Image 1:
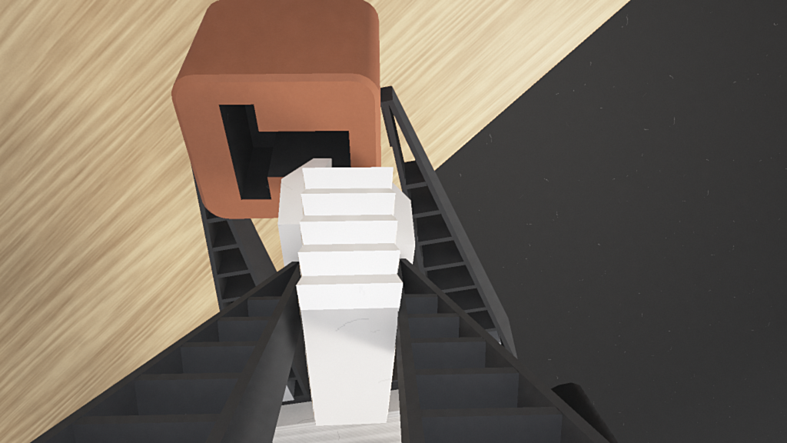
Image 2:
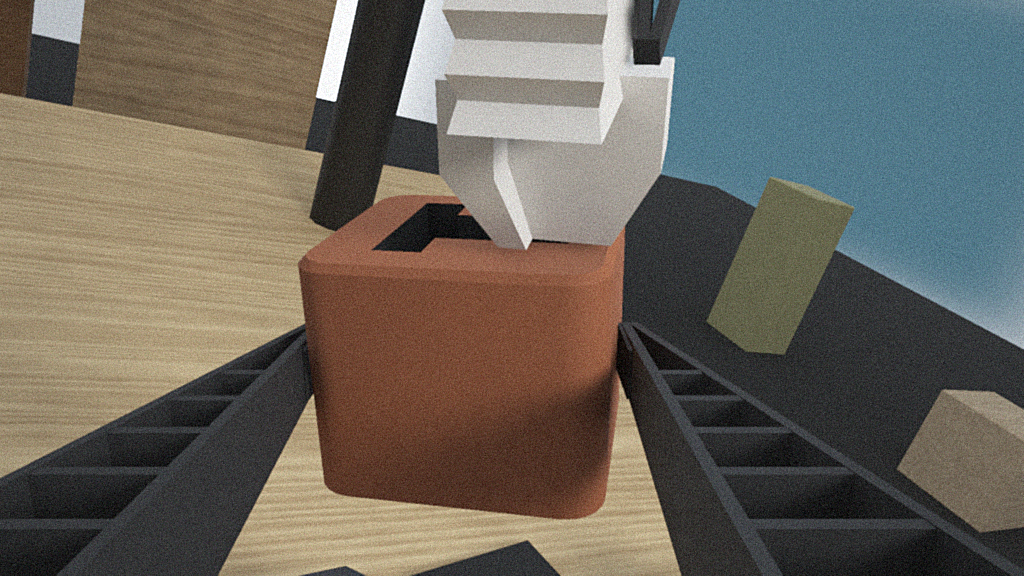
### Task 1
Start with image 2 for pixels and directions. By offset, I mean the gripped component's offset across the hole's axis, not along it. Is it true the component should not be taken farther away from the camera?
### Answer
No

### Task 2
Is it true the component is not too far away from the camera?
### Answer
Yes

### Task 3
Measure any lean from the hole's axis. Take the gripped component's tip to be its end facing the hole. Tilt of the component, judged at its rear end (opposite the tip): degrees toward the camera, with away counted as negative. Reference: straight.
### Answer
7°

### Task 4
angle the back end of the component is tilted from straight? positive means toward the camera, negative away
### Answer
+7°

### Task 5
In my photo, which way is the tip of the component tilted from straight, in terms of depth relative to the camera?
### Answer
Away from the camera

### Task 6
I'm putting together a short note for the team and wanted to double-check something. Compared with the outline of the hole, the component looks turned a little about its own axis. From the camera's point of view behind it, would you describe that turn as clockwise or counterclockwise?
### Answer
Clockwise

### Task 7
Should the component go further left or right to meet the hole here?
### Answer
left

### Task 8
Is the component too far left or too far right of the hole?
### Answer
right

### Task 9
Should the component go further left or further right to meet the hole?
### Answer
left
